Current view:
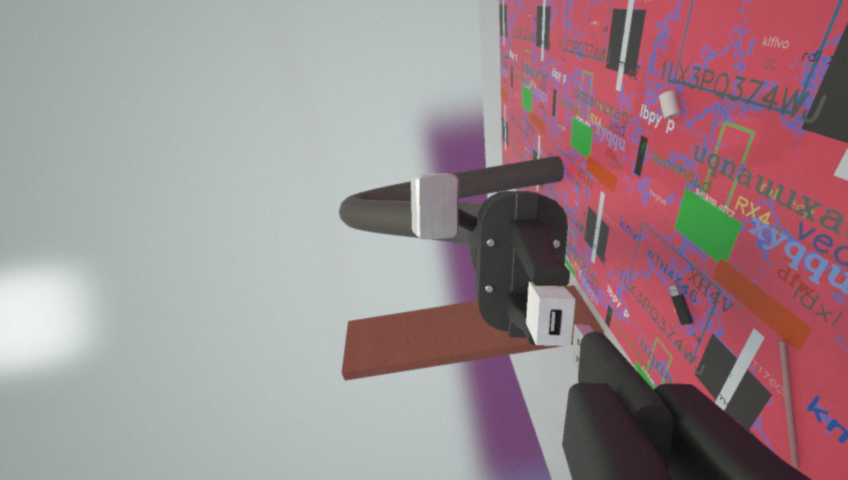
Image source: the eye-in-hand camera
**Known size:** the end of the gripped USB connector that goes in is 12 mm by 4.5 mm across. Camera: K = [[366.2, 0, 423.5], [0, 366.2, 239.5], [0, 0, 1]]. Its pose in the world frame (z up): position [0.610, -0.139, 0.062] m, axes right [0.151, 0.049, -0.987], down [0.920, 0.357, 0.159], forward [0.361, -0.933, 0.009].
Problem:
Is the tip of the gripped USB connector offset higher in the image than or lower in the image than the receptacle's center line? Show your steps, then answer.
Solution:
Tip at (580, 342), receptacle at (555, 322)
Gap along the axis ≈ 54.2 mm
Pushed straight in, it lands at (539, 284)
Its miss has a component of 37.3 px up in the image
Scale that way ≈ 2.05 px/mm
Offset = 37.3 / 2.05 = 18.2 mm
=> Higher

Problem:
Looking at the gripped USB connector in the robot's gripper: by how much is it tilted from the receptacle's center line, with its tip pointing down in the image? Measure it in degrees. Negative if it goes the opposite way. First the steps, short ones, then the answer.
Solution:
Tip at (580, 342)
20 mm back along its center line: (602, 375)
If it were straight, that would be at (606, 380)
The difference has a component of 4.7 px up in the image
At about 3.5 px/mm, that's 4.7 / 3.5 = 1.3 mm
Its back end leans asin(1.3 / 20) = 4° that way, so its tip points down in the image
=> 4

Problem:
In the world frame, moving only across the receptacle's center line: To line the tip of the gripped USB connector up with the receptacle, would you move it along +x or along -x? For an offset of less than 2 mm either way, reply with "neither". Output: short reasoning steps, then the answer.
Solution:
Move right ≈ 8.5 mm, along [0.14, 0.12, -0.98]
Move down in the image ≈ 18.2 mm, along [0.98, 0.15, 0.16]
x: 8.5 × 0.14 + 18.2 × 0.98 = 19.0 mm
=> +x

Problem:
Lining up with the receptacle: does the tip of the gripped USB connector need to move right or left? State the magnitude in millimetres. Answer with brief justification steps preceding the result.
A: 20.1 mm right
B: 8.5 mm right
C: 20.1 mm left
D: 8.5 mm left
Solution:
Tip at (580, 342), receptacle at (555, 322)
Gap along the axis ≈ 54.2 mm
Pushed straight in, it lands at (539, 284)
Its miss has a component of 18.8 px left
Scale that way ≈ 2.22 px/mm
Offset = 18.8 / 2.22 = 8.5 mm
=> B

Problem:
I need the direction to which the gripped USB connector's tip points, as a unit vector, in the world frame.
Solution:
[0.24, -0.96, -0.14]

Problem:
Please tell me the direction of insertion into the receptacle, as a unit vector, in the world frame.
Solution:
[0.17, -0.98, -0.10]

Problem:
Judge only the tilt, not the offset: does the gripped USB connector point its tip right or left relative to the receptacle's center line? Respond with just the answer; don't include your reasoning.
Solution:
Right

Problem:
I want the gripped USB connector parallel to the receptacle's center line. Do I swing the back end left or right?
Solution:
Right

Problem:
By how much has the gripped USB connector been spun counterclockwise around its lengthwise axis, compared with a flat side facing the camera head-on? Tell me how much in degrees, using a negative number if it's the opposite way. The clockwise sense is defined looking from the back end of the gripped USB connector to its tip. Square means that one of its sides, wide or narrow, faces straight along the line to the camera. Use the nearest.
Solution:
-36

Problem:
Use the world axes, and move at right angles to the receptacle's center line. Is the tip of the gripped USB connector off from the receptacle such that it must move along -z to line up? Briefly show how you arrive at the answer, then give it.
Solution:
Move right ≈ 8.5 mm, along [0.14, 0.12, -0.98]
Move down in the image ≈ 18.2 mm, along [0.98, 0.15, 0.16]
z: 8.5 × -0.98 + 18.2 × 0.16 = -5.4 mm
=> Yes

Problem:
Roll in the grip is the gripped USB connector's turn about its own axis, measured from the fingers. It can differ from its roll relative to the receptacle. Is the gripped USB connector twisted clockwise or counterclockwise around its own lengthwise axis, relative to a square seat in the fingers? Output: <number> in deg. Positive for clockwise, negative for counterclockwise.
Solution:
0

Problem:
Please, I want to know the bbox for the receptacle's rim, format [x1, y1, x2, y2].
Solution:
[548, 309, 562, 335]

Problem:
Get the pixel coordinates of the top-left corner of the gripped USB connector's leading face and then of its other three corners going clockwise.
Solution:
(574, 324), (589, 324), (586, 361), (571, 360)

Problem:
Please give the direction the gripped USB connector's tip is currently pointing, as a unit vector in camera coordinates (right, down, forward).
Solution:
[0.13, -0.15, 0.98]

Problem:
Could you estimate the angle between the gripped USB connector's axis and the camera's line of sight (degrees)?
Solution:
28°

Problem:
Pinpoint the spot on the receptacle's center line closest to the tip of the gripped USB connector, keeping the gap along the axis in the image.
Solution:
(602, 395)
